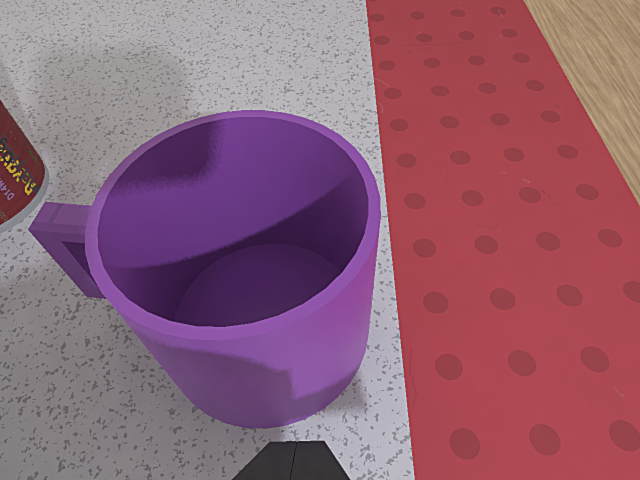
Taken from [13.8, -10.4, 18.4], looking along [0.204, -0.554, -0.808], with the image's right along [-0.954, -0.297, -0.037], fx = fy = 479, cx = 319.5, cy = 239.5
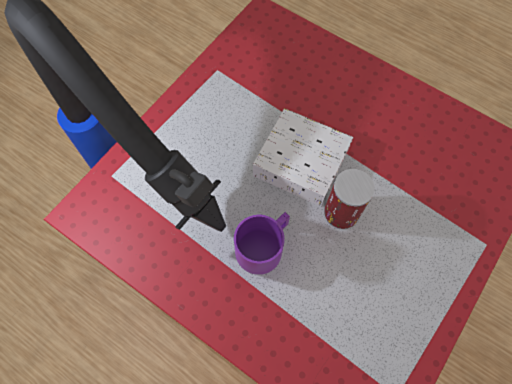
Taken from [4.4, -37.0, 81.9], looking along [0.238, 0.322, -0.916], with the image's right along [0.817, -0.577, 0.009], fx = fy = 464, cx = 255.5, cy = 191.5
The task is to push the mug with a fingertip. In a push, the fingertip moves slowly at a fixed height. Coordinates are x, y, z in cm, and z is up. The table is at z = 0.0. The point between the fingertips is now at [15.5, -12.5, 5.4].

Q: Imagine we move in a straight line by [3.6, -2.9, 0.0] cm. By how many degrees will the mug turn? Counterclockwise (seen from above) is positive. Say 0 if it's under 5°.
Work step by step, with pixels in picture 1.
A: The push goes from [298, 463] to [216, 324].
In picture 1, it goes mostly up.
The center of mass is at [241, 283]. Projected to the push's height, it's at [230, 249].
The push's line passes left of the center of mass.
Pushing up, left of the center of mass, turns it clockwise.
Answer: -12
